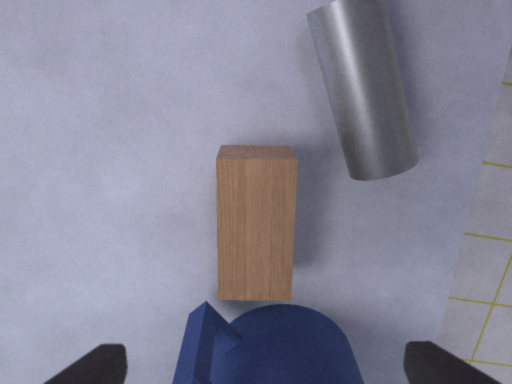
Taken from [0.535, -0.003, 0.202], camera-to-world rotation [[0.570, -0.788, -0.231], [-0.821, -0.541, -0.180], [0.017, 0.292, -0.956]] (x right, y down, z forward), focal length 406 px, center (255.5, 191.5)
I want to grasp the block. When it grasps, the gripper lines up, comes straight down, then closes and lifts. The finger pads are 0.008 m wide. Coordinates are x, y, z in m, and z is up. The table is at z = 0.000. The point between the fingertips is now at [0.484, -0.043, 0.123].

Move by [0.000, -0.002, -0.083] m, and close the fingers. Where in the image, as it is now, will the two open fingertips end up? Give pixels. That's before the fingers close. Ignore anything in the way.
[185, 228] and [336, 227]

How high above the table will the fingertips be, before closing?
0.040 m

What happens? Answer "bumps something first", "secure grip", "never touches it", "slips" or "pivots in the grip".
never touches it
